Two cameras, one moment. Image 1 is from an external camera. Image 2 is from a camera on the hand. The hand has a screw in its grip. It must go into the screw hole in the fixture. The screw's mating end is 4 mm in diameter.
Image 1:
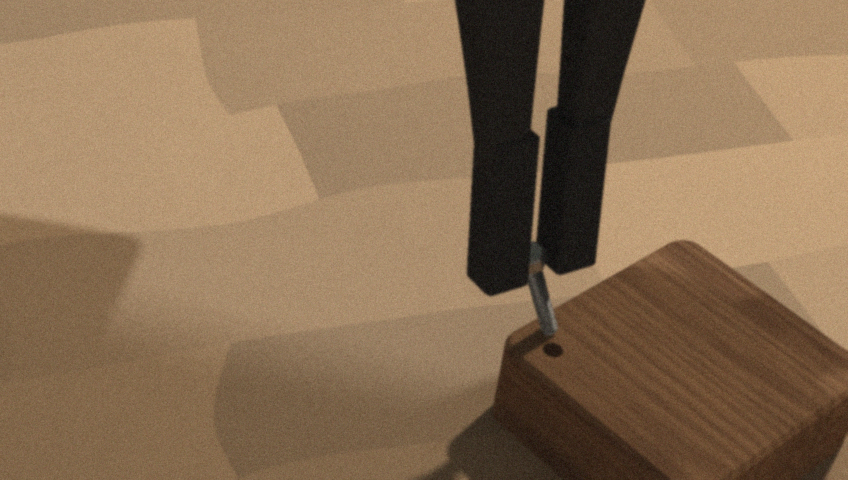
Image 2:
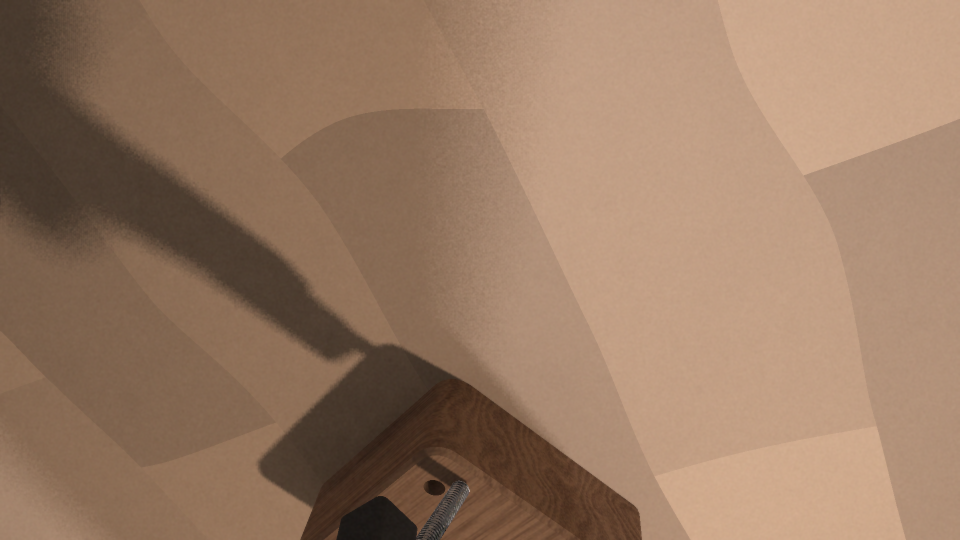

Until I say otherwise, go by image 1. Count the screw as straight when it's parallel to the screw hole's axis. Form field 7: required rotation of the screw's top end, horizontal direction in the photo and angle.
Right, 16.0°
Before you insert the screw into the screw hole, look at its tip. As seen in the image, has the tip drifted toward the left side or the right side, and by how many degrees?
The right side, 16.0 degrees
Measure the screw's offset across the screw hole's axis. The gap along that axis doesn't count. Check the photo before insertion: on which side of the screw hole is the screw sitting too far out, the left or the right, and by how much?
The left, 2 mm
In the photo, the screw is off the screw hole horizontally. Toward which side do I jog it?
The right side
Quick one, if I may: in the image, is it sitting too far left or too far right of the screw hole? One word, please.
left
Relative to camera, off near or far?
Far
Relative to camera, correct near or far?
Near
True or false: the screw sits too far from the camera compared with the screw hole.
True
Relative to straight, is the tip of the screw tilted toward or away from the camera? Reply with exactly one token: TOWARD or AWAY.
AWAY
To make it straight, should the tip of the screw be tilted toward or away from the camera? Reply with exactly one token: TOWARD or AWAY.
TOWARD
